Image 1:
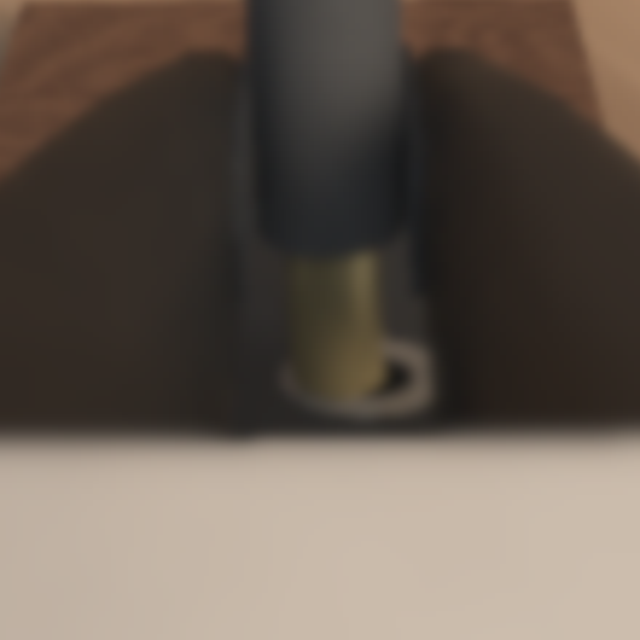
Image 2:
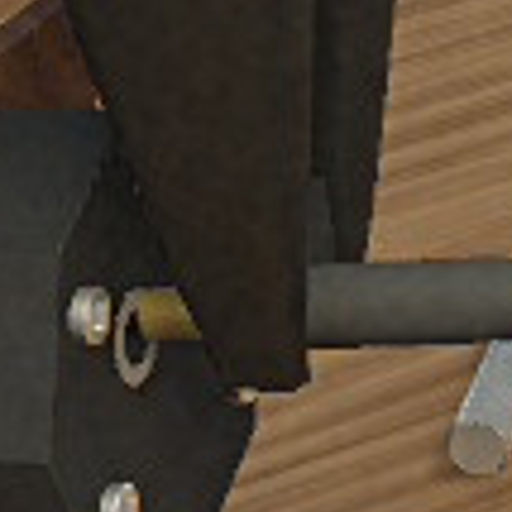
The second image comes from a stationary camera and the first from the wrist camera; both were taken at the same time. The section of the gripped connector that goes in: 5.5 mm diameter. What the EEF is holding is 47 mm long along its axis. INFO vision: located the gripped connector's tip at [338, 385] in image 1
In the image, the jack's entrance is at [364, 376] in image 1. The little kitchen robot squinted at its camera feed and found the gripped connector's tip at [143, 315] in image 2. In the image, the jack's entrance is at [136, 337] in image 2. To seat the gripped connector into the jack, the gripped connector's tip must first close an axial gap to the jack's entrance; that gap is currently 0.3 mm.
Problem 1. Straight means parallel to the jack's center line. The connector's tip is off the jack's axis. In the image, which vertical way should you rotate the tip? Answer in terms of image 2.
Up
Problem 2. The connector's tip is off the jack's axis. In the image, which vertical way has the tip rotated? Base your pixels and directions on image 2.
Down
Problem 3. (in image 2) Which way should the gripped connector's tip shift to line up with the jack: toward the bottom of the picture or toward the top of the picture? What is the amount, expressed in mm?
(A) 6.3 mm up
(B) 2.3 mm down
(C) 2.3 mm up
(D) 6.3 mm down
B
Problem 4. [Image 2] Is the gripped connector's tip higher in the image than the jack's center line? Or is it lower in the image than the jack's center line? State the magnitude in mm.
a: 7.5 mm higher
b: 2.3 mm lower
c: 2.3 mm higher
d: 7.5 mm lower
c
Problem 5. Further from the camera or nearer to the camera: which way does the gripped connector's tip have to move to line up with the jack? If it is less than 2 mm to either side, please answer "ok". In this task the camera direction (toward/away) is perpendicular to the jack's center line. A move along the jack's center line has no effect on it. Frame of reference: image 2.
ok
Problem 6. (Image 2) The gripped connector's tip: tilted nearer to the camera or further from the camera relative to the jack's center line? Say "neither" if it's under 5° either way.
neither
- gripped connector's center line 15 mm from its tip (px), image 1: [328, 162]
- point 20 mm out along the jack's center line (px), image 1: [362, 66]
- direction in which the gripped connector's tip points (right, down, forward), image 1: [0.05, 0.89, 0.45]
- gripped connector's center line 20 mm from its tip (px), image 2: [320, 307]
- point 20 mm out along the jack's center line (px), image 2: [314, 346]
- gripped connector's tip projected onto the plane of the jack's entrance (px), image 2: [140, 314]
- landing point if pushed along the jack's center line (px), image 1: [338, 390]
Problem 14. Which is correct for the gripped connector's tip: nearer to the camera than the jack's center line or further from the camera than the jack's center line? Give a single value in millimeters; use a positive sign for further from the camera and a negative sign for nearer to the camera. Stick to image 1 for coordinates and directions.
-1.8
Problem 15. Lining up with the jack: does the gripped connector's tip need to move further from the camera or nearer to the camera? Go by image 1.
further
